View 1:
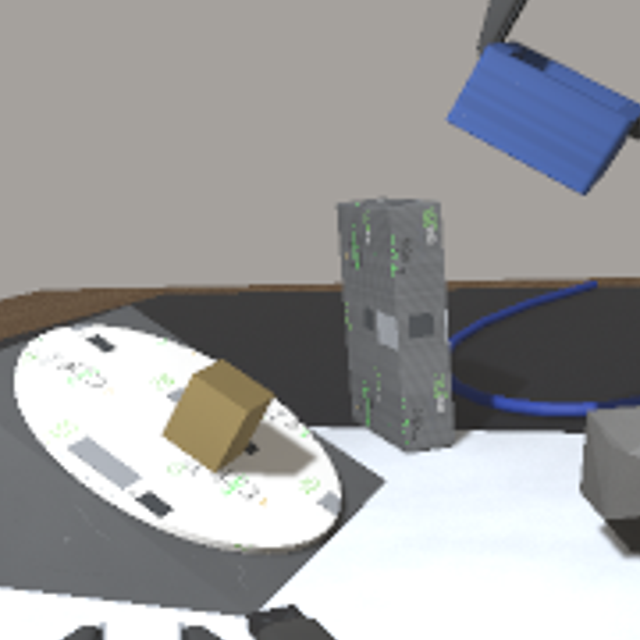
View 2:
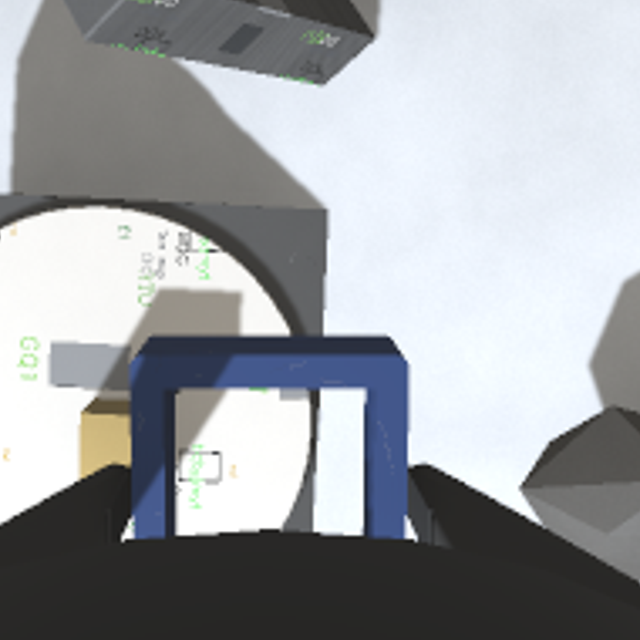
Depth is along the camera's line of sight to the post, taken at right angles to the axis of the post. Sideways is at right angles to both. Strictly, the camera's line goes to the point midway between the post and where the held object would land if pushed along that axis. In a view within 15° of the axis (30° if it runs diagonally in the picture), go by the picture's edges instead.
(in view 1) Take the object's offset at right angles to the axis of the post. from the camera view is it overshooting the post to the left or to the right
to the right

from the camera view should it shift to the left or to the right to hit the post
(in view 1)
to the left

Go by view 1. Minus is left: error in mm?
35.5 mm
